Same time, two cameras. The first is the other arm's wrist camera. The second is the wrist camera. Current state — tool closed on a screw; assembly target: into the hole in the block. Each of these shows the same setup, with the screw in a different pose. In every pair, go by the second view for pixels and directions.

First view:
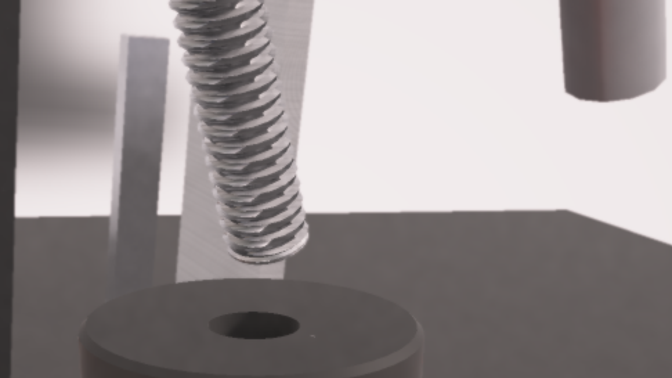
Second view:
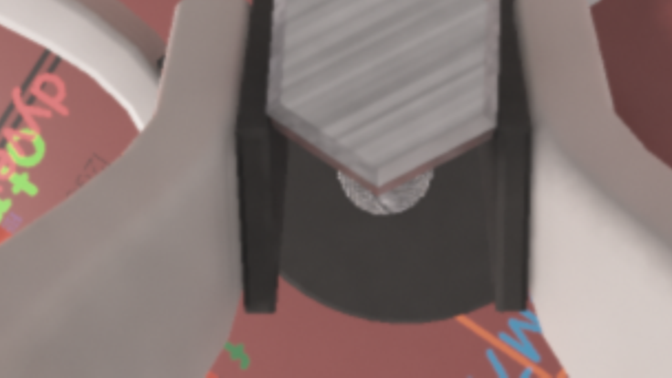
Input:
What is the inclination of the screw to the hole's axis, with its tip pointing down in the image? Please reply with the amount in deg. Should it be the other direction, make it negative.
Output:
22

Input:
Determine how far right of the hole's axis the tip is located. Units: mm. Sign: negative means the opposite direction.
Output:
-0.8
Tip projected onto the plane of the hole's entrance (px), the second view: (385, 144)

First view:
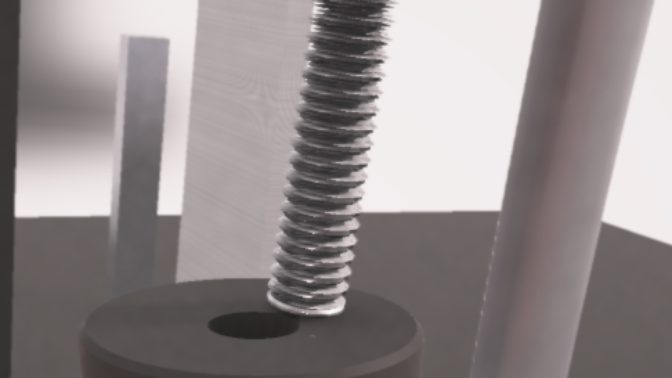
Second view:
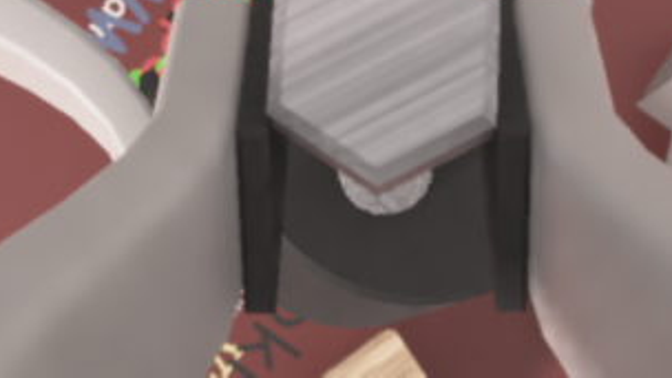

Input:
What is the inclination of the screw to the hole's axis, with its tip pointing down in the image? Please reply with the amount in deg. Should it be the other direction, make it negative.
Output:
-1

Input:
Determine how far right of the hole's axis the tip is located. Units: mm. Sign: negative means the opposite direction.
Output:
-2.3
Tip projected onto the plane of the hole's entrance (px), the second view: (384, 168)
